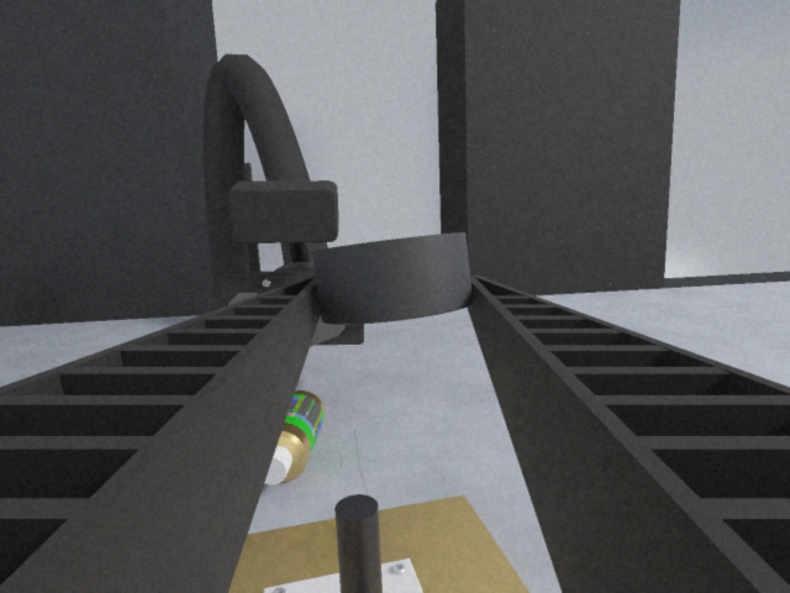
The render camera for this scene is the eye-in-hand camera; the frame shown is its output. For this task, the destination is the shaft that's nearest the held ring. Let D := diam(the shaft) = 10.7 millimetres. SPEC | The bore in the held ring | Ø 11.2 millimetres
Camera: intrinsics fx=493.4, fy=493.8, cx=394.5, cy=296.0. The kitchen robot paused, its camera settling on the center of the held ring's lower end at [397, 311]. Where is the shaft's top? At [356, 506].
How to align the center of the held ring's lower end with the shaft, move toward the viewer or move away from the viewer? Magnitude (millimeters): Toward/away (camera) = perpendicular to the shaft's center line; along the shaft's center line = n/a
toward, 10.0 mm
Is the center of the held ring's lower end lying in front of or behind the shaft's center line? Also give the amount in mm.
behind, 10.0 mm
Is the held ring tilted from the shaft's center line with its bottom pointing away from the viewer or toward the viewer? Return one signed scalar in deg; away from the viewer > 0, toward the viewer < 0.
-6
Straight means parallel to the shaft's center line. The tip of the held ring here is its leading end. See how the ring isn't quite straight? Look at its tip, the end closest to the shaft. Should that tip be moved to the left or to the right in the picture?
Left
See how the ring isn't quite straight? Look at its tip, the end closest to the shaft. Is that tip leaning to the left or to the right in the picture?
Right
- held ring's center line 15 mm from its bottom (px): [389, 251]
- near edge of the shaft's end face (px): [356, 520]
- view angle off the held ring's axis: 84°
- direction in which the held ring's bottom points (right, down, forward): [0.12, 0.99, 0.08]
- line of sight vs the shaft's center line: 57°
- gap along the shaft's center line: 46.5 mm
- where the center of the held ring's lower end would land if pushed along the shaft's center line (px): [404, 481]
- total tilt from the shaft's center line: 7°
